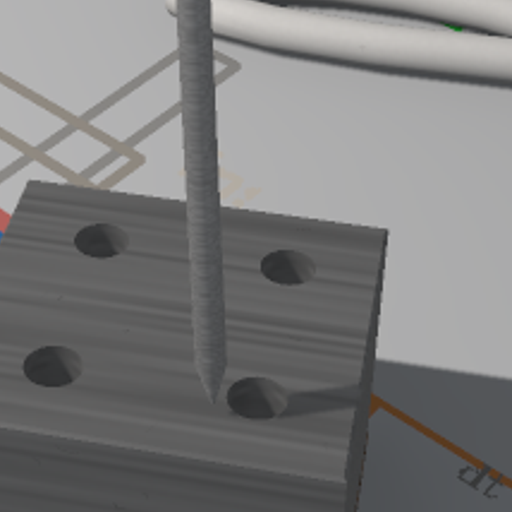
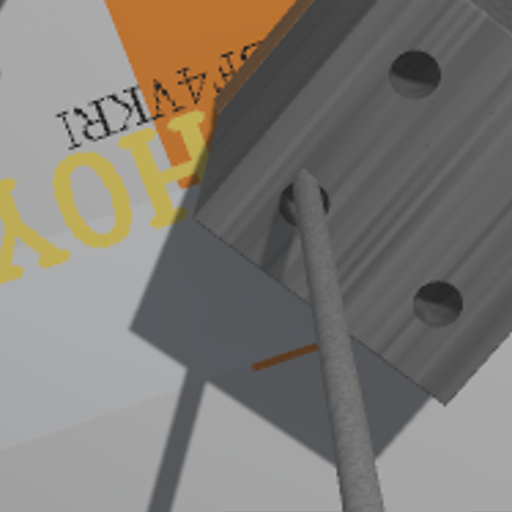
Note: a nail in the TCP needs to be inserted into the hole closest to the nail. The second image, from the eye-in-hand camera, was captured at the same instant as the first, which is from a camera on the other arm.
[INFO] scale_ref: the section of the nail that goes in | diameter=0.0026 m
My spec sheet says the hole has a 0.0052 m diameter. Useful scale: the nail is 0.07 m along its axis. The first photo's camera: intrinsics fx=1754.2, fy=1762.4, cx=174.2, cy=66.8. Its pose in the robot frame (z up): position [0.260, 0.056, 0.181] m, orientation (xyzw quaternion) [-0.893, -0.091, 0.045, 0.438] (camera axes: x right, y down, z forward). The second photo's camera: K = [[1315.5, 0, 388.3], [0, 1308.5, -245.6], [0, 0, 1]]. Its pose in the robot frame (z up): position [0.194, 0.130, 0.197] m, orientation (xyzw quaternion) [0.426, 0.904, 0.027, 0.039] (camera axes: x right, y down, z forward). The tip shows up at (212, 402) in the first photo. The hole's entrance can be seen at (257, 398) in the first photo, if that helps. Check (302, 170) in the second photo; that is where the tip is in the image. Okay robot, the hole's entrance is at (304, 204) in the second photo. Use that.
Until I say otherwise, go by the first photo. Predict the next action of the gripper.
Swing the nail's back end 4° to the right and 5° nearer to the camera, pivoting on its tip. Move the nail 3.7 mm to the right and 2.3 mm further from the camera. Then slide it straight in.

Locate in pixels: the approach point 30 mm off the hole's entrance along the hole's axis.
(275, 97)

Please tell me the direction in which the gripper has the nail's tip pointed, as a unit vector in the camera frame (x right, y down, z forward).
[0.05, 0.89, 0.45]

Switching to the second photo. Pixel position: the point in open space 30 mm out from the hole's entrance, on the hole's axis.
(289, 386)

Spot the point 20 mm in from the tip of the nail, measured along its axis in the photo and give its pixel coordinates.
(321, 272)

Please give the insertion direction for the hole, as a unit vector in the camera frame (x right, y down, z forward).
[-0.03, -0.14, 0.99]

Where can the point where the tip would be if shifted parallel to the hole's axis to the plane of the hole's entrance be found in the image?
(303, 163)

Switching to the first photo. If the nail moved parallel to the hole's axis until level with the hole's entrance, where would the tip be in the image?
(212, 414)

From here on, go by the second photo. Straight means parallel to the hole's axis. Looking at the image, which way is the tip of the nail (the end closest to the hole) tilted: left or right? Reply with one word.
left

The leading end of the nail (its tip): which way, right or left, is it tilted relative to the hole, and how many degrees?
Left, 7°
